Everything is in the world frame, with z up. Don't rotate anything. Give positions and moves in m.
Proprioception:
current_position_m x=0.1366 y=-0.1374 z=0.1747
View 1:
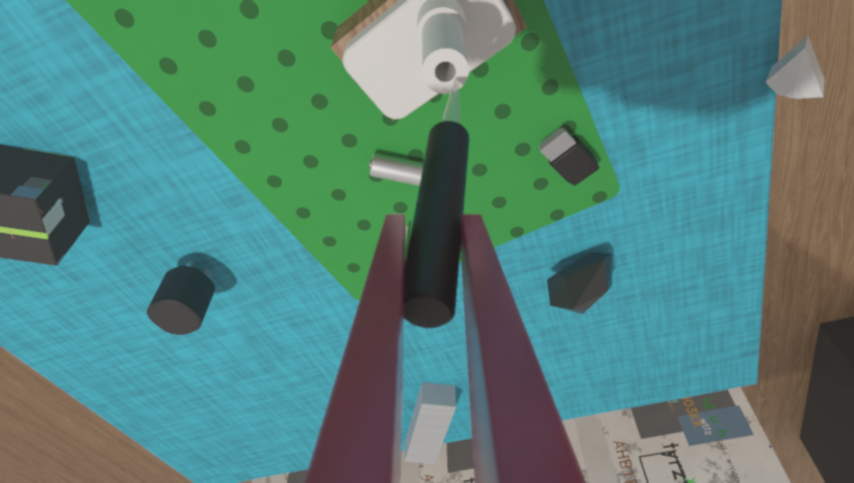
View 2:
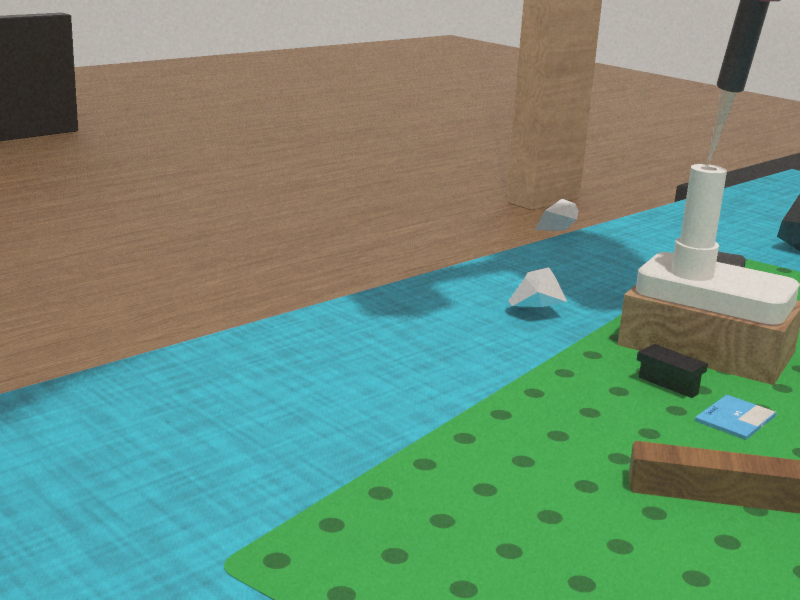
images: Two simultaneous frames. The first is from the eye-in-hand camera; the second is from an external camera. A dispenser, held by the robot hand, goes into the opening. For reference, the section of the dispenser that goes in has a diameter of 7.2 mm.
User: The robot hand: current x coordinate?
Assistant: 0.1366 m
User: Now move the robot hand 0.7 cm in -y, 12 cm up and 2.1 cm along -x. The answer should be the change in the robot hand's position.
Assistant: x=-0.0210 y=-0.0070 z=0.1200
